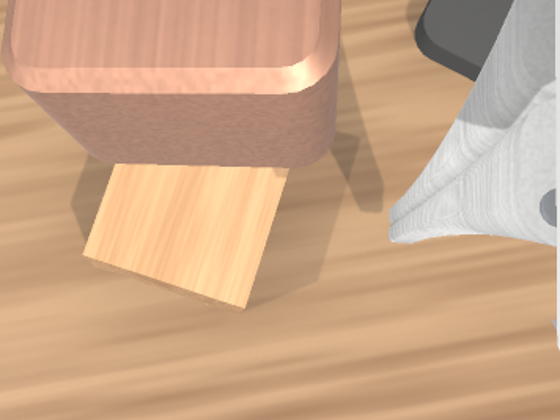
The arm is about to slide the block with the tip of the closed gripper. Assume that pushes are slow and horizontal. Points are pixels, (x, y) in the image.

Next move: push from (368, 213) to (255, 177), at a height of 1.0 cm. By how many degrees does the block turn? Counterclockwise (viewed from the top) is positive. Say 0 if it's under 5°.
16
